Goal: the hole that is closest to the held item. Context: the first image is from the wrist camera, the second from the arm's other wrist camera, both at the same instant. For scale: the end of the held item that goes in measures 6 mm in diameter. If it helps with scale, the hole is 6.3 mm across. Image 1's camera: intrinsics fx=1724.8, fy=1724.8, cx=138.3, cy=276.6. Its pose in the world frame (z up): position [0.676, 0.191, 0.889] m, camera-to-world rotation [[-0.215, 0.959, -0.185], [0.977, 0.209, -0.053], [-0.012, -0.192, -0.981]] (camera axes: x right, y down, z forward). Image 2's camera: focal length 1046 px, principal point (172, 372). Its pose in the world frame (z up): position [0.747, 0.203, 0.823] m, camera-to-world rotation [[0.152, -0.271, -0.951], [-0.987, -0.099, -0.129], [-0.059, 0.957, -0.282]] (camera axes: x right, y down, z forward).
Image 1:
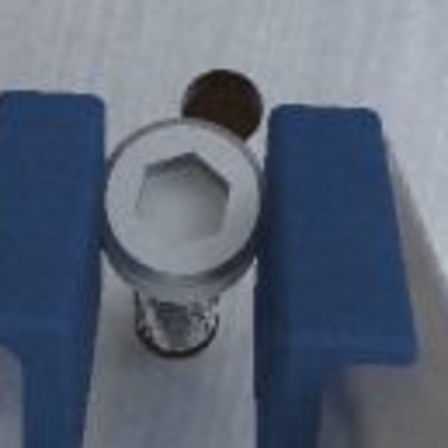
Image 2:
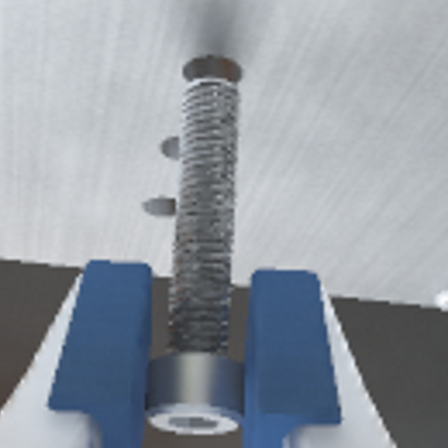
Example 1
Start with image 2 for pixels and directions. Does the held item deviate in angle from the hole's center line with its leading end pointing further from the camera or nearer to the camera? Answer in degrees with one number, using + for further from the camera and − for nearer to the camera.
+0.1

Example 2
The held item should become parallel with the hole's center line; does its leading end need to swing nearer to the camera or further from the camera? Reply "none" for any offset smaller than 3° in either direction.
none

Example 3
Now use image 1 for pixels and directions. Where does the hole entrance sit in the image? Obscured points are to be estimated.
(176, 318)

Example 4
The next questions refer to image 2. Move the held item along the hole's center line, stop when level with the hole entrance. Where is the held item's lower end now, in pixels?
(212, 73)

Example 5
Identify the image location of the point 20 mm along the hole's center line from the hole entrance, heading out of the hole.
(202, 252)

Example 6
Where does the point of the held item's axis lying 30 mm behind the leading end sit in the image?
(196, 372)

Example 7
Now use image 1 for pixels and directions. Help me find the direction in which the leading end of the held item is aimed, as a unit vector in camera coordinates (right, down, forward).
[0.01, 0.19, 0.98]

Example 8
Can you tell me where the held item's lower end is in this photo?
(176, 312)

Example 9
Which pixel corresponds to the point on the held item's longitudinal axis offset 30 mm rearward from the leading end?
(181, 220)

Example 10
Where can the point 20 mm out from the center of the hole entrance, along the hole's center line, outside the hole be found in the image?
(179, 264)

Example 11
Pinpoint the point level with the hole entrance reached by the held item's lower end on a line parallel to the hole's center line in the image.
(176, 317)

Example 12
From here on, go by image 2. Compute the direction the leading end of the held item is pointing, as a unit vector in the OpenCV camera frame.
[0.06, -0.96, 0.28]

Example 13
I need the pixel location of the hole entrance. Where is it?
(212, 73)

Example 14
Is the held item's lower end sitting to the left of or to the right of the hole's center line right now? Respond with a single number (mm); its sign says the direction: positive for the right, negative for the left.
0.0

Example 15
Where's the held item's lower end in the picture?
(211, 92)
